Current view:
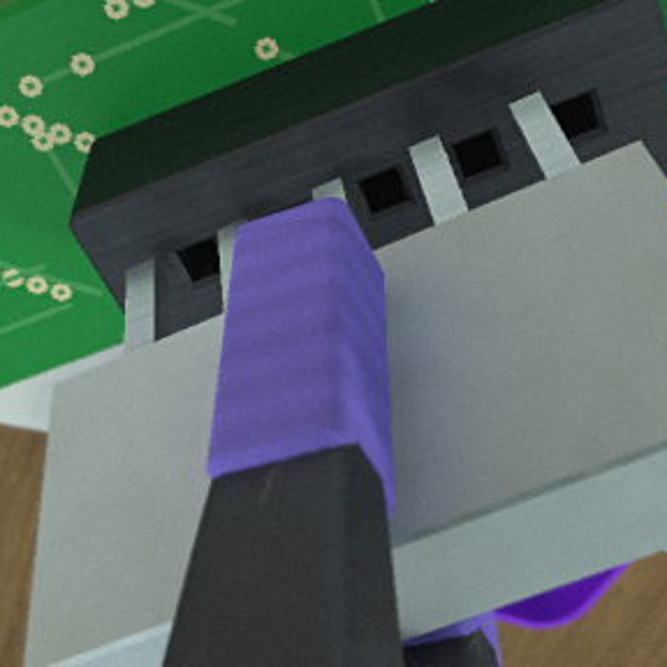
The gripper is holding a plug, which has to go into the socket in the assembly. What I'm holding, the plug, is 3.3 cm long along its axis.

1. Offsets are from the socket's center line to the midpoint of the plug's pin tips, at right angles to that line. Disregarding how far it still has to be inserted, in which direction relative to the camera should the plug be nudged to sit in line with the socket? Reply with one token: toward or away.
away
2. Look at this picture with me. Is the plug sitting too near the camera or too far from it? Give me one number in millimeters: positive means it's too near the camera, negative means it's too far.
+2.4 mm
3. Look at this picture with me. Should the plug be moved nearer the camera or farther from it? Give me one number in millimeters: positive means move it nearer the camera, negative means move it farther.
-2.4 mm
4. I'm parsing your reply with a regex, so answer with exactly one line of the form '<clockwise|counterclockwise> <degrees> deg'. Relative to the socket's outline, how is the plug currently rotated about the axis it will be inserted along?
counterclockwise 2.4 deg
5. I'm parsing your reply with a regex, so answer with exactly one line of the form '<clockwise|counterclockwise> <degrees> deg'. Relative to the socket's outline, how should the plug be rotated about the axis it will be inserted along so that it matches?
clockwise 2.4 deg
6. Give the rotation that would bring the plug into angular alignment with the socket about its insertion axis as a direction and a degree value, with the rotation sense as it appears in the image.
clockwise 2.4 deg
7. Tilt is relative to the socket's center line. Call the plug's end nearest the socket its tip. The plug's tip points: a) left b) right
a
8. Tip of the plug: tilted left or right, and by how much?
Left by 1.9°
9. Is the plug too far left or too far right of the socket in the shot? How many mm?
Left, 4.0 mm
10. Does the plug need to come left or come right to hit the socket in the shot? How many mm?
Right, 4.0 mm
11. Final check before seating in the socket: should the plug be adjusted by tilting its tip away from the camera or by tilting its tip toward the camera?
It should be adjusted by tilting its tip 8.4° away from the camera.
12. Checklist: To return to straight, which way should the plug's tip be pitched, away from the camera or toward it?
The tip should be pitched 8.4° away from the camera.
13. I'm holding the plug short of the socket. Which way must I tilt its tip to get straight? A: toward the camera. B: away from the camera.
B
